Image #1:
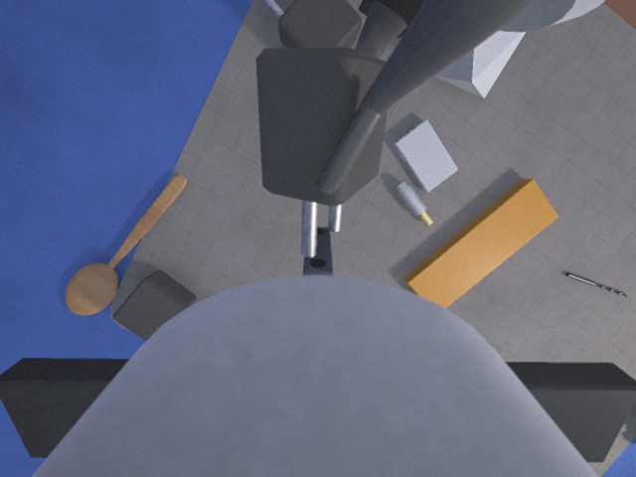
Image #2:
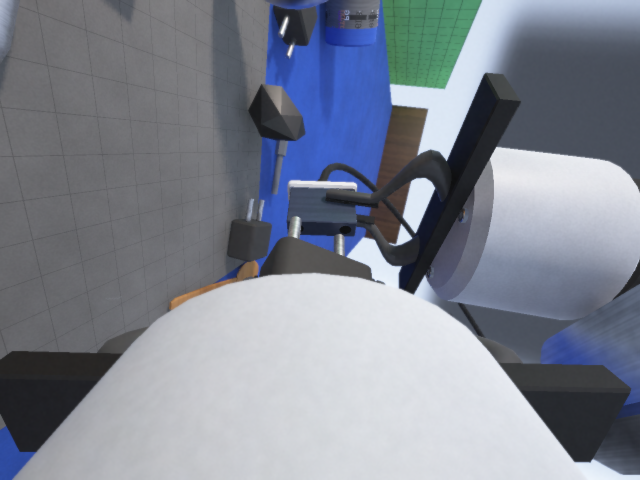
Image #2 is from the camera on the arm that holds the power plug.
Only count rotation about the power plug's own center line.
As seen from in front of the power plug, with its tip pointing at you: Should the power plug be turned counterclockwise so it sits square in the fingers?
no
